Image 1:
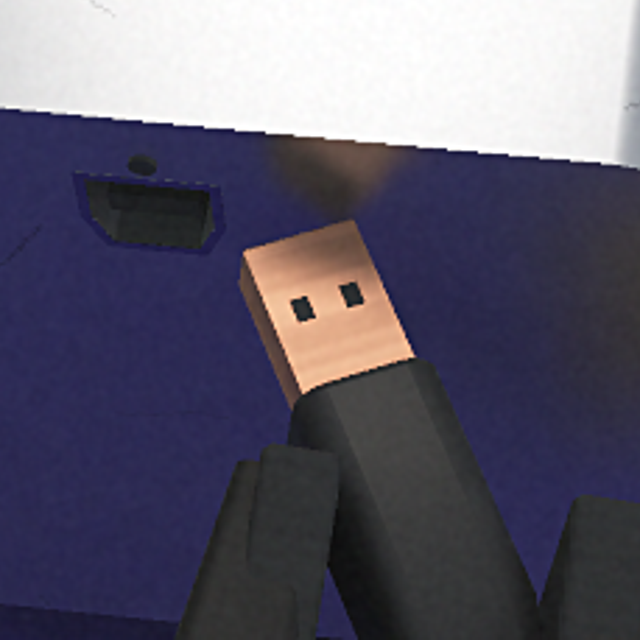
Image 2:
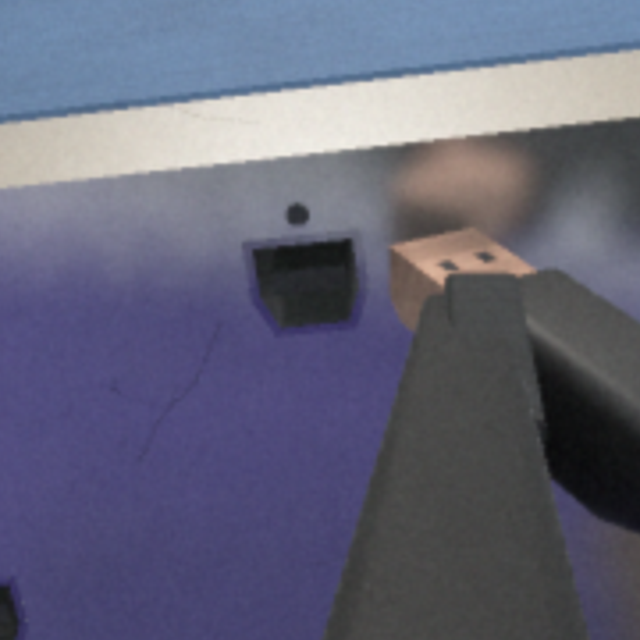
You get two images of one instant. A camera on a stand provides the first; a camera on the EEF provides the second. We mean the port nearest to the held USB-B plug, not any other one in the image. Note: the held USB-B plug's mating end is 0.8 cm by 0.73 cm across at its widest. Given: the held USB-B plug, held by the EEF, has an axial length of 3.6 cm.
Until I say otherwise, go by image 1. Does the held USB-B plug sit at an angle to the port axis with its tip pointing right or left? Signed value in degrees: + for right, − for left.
-29
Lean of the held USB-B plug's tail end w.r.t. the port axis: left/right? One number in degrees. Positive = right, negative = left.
+29
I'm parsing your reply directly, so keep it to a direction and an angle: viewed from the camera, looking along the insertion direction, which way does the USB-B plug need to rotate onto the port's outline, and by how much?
counterclockwise 8°
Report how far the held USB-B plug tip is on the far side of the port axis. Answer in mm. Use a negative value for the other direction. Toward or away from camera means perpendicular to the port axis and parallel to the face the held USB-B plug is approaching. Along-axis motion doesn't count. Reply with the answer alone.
-3
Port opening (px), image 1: (152, 215)
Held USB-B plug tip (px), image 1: (293, 260)
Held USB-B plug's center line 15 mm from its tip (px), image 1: (372, 445)
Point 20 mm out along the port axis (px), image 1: (99, 473)
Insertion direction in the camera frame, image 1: [0.12, -0.80, 0.59]
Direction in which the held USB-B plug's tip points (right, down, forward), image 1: [-0.38, -0.76, 0.52]
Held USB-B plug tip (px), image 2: (429, 275)
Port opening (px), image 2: (308, 284)
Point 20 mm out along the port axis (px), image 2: (298, 408)
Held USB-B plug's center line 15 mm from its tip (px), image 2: (530, 351)
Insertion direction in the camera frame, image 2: [0.03, -0.43, 0.90]
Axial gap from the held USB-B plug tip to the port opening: 3 mm
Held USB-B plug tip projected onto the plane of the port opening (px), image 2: (427, 257)
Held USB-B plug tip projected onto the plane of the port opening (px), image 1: (300, 218)
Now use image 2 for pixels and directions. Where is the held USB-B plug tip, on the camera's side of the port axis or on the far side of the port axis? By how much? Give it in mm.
3 mm to the camera's side
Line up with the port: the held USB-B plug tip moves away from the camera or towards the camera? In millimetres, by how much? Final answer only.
3 mm away
